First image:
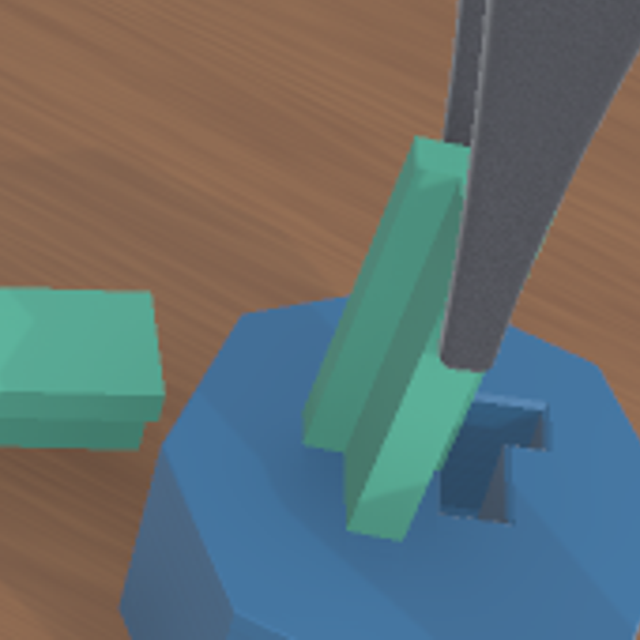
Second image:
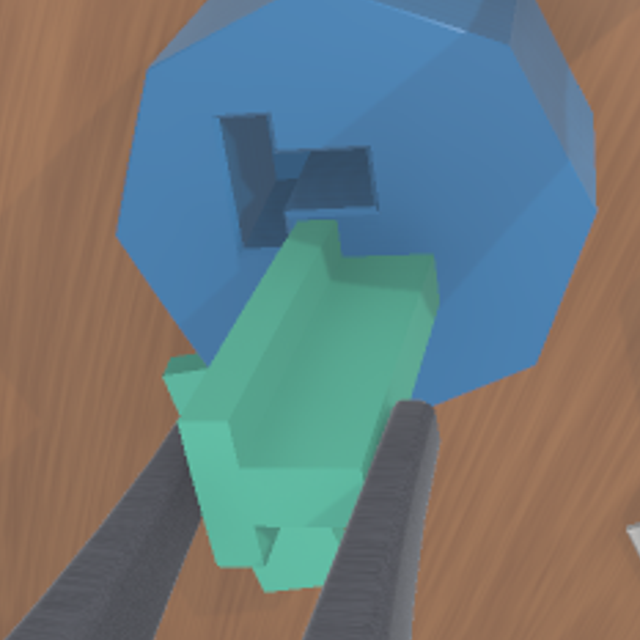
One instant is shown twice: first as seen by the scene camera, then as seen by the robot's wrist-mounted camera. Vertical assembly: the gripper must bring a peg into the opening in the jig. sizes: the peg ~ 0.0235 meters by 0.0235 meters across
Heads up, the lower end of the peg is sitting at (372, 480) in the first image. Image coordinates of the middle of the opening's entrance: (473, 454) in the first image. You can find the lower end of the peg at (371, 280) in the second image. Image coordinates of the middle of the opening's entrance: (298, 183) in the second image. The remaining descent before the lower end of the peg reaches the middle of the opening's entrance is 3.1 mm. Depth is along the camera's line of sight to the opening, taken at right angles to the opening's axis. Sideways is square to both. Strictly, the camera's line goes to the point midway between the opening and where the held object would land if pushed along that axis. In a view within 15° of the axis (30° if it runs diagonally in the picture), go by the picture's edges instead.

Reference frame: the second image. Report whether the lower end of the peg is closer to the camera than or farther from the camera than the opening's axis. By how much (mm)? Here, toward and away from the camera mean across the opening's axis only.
farther, 11 mm

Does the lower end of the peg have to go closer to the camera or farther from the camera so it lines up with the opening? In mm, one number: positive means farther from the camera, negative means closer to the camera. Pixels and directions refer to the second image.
-11

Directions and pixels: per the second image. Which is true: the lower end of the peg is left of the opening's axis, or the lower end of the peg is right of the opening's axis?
right

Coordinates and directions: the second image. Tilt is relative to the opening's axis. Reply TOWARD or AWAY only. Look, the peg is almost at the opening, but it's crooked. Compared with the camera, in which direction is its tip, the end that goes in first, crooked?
AWAY

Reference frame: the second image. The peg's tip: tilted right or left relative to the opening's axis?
right

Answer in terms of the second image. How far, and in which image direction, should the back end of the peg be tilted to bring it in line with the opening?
4° to the right
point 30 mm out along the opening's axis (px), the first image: (514, 335)
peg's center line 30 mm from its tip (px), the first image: (426, 356)
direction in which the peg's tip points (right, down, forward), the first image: [-0.24, 0.77, 0.59]
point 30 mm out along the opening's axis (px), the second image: (260, 272)
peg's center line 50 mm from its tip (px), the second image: (304, 437)
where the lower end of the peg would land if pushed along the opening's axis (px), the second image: (373, 271)
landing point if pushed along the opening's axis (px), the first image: (368, 492)

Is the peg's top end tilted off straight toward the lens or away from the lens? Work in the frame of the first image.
Away from the lens, 4 degrees.

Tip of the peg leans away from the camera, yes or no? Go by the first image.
No
